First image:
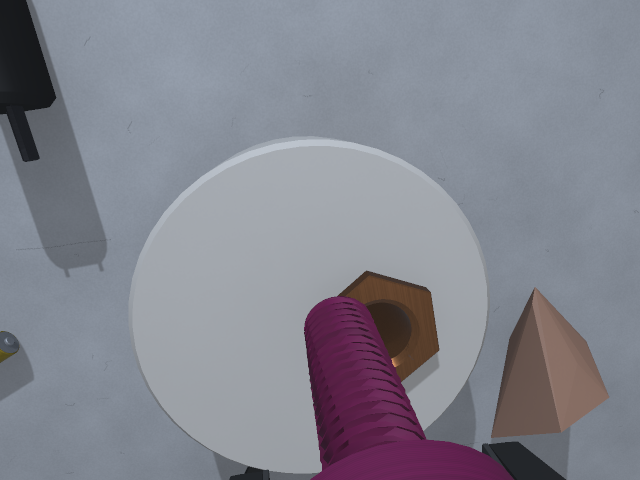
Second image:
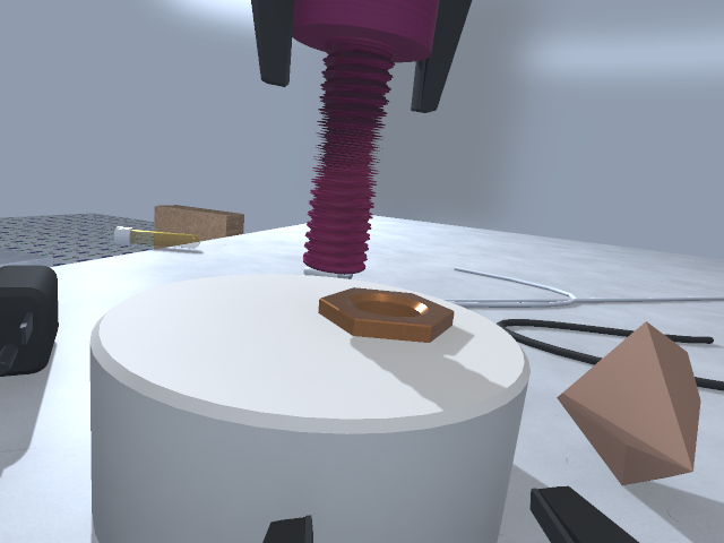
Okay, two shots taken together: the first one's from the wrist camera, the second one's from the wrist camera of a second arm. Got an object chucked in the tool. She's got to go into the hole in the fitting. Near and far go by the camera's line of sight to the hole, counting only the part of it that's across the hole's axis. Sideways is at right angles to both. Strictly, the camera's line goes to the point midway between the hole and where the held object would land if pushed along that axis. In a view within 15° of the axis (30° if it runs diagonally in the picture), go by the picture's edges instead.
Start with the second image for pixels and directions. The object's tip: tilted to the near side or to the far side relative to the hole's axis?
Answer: Far side
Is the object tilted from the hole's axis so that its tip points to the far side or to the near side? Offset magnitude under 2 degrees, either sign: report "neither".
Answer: Far side
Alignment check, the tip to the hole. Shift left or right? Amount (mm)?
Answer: 17.4 mm right
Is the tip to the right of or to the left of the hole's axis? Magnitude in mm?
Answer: 17.4 mm left
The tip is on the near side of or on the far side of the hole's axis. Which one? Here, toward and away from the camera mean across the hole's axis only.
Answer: Far side
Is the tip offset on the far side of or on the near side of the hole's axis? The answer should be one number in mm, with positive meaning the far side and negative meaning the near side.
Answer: +2.9
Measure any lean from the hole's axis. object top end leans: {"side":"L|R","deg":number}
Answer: {"side":"R","deg":2}
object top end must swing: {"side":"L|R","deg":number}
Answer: {"side":"L","deg":2}
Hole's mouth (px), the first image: (381, 335)
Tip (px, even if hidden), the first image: (337, 325)
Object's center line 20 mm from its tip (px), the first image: (350, 368)
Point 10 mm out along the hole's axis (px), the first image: (389, 352)
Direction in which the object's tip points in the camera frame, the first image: [-0.11, -0.32, 0.94]
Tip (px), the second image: (334, 265)
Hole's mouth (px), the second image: (387, 304)
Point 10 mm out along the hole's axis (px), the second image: (391, 271)
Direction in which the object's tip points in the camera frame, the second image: [-0.13, 0.96, 0.26]
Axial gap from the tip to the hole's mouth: 9.5 mm
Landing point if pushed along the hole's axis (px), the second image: (331, 295)
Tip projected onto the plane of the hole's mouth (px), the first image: (333, 311)
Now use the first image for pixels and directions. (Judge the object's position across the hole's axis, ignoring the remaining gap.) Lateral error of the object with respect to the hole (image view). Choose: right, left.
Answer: Left
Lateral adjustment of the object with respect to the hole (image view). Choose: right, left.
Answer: Right
